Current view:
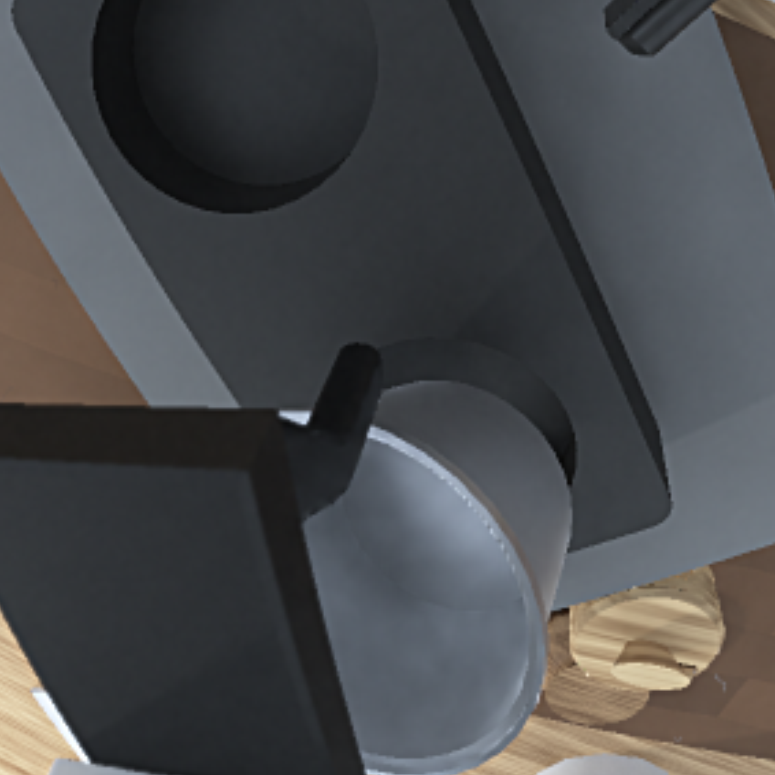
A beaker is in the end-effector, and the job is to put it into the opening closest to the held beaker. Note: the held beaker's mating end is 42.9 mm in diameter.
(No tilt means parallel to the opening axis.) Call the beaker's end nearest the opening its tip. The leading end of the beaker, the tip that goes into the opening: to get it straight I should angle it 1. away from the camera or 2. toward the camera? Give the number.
2
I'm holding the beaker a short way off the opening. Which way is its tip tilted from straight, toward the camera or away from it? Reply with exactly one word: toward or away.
away
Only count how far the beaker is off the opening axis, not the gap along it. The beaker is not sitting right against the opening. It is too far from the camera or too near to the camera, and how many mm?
Too near to the camera, by 2.5 mm.
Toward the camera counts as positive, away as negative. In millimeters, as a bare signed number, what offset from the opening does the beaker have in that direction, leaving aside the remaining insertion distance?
2.5
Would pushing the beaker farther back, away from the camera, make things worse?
No
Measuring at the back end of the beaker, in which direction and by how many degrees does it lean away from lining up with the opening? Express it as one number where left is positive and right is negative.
+17.9°
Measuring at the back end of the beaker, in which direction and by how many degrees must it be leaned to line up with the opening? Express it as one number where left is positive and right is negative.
-17.9°
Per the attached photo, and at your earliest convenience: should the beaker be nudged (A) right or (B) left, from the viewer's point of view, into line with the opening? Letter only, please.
B
